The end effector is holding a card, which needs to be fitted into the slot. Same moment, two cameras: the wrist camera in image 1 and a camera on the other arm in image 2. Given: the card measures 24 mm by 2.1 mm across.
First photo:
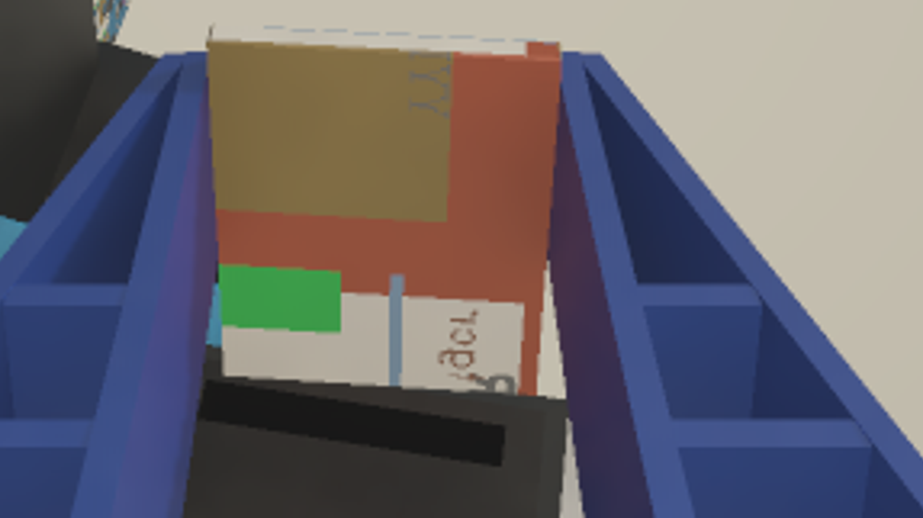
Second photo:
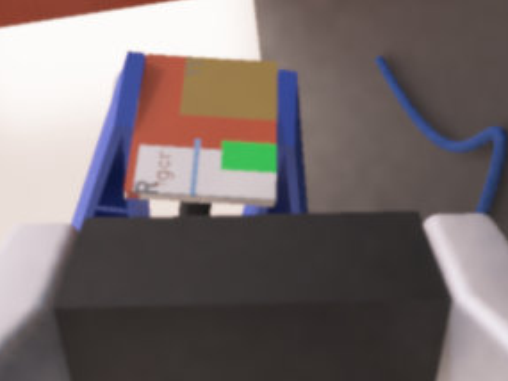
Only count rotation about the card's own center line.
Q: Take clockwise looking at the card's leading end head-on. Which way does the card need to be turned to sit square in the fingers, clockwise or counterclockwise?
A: Clockwise
